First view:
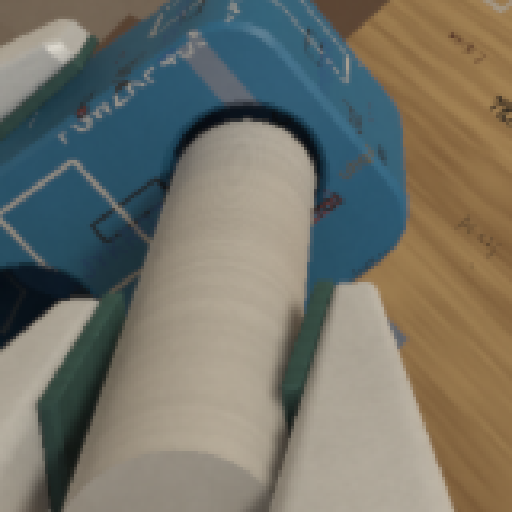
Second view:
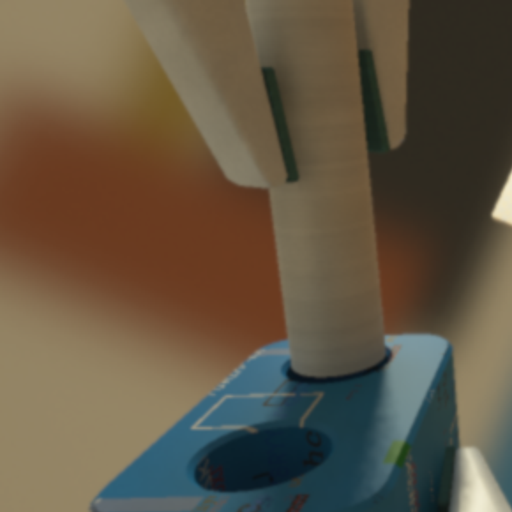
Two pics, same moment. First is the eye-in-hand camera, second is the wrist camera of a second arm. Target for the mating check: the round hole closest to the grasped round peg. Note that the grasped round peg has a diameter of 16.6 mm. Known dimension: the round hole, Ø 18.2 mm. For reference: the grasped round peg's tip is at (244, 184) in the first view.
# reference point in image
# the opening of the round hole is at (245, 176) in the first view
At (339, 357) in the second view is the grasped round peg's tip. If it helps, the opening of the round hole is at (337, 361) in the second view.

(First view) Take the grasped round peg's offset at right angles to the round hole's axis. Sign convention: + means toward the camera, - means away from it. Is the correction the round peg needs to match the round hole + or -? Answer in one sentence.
The correction is +.

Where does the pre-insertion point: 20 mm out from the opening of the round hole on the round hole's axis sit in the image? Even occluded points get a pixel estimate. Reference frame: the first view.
(229, 253)

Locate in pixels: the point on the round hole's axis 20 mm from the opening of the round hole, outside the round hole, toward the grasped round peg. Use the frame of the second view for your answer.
(326, 255)

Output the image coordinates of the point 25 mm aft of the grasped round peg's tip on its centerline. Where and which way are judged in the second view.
(324, 224)

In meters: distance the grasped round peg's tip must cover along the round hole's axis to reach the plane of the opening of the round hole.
0.001 m

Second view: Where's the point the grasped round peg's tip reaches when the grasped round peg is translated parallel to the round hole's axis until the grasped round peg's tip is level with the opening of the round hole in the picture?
(340, 361)

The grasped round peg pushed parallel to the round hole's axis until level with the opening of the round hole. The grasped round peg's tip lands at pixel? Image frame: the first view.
(245, 181)

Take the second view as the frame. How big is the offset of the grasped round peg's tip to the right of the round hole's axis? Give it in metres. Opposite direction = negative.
0.000
